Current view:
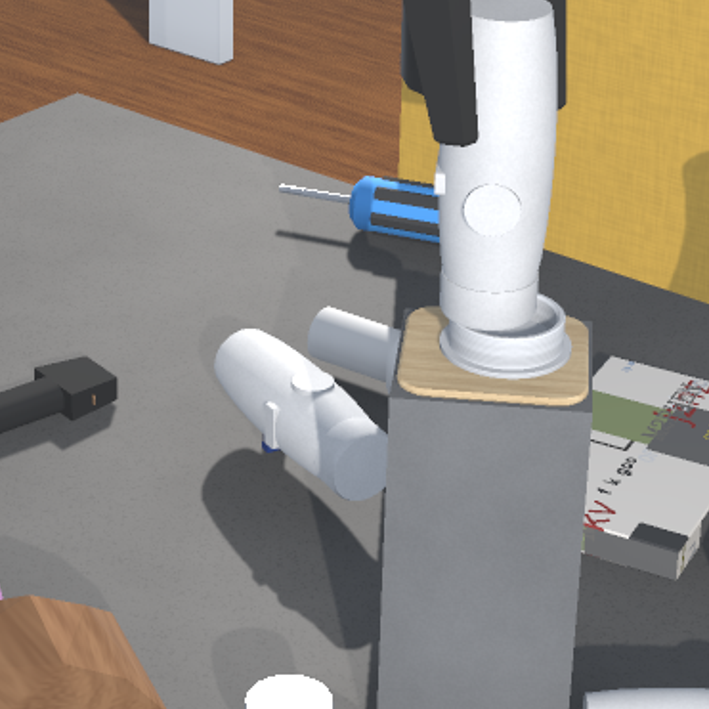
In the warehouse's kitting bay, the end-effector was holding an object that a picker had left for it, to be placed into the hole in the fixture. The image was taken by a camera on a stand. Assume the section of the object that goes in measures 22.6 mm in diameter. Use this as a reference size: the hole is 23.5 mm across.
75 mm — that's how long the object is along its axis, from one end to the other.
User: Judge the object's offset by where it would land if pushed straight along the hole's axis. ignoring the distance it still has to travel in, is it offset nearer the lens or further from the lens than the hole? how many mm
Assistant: nearer the lens, 6.4 mm

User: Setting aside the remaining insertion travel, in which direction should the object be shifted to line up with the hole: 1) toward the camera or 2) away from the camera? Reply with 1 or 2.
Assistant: 2

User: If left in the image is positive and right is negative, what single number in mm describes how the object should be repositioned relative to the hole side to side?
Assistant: -4.7 mm

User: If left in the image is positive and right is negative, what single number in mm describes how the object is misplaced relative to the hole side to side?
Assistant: +4.7 mm
